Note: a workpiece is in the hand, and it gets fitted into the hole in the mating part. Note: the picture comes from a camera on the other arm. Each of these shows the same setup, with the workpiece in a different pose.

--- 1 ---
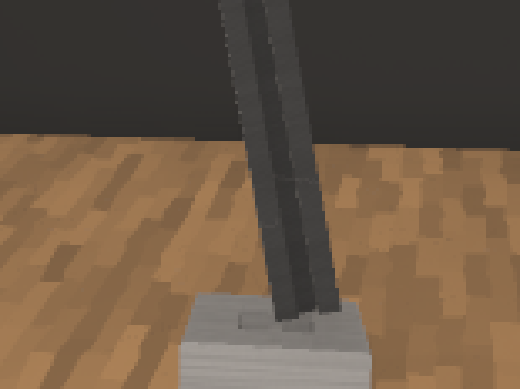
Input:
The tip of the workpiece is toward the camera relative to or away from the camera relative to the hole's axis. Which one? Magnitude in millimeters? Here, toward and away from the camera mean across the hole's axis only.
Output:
Toward, 0.5 mm
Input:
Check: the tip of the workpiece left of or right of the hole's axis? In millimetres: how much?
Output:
Right, 3.7 mm
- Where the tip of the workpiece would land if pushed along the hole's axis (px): (305, 323)

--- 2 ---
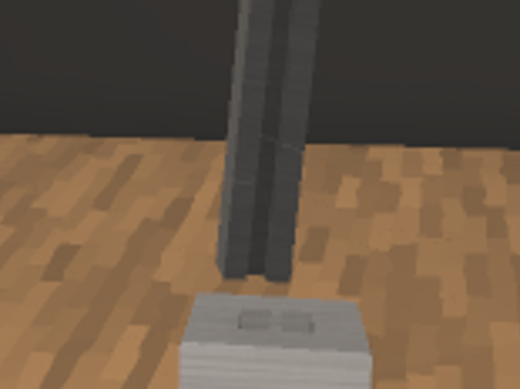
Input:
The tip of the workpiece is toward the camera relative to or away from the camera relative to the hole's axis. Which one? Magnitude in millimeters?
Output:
Toward, 2.8 mm
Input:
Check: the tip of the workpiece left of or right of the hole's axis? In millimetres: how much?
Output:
Left, 3.3 mm
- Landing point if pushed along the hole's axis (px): (249, 325)

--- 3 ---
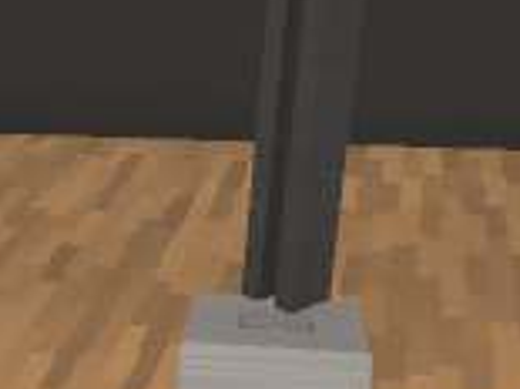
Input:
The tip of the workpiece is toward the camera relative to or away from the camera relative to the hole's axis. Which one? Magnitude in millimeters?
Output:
Away, 0.8 mm
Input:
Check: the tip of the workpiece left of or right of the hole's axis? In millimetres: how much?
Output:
Right, 1.0 mm
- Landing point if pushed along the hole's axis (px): (284, 318)

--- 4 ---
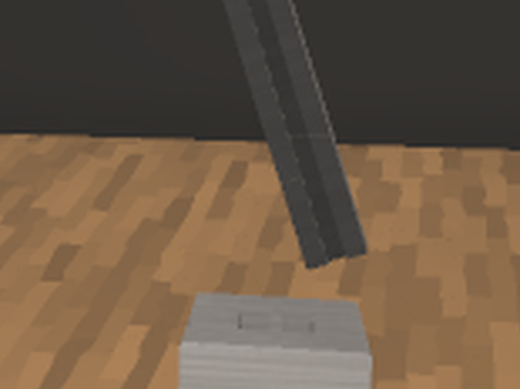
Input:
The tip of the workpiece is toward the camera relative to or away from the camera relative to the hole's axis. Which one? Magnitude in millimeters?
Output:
Away, 7.0 mm
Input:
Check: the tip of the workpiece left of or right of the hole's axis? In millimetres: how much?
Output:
Right, 7.4 mm
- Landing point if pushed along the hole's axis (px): (335, 308)

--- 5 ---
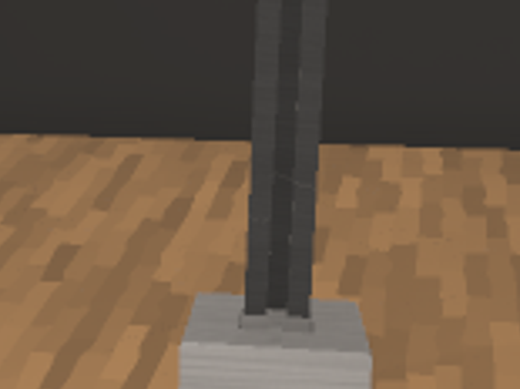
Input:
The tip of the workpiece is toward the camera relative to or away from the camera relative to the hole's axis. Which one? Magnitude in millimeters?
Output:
0.0 mm
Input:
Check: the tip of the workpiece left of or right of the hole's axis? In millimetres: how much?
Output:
0.0 mm
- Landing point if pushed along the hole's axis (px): (276, 320)

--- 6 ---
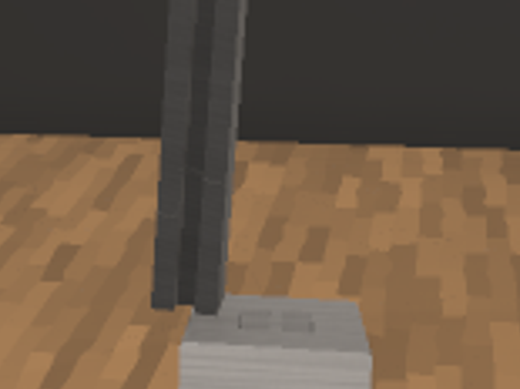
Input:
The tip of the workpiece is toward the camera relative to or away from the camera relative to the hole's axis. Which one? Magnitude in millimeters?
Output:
Toward, 1.8 mm
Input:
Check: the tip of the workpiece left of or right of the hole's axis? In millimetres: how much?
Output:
Left, 10.9 mm
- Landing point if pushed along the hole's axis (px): (188, 320)

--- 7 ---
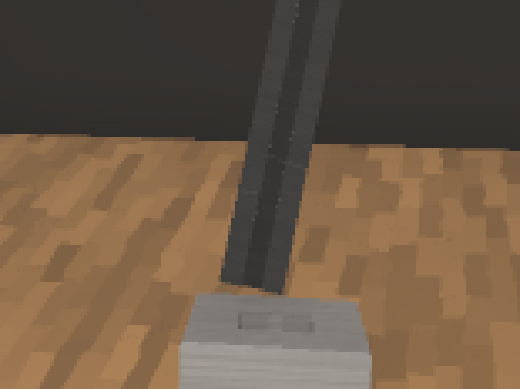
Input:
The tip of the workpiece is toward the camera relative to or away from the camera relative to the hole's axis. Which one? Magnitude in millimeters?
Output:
Away, 2.5 mm
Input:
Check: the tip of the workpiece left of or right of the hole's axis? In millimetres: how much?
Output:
Left, 3.4 mm
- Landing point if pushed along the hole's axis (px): (249, 312)

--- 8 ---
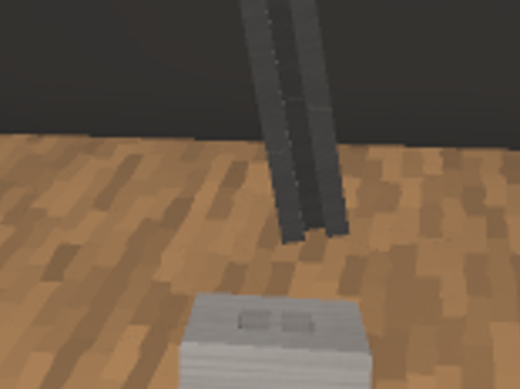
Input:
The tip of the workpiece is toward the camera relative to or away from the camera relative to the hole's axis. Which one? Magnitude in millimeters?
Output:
Toward, 1.8 mm
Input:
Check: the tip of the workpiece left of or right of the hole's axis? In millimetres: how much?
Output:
Right, 4.0 mm
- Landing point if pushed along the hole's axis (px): (308, 326)
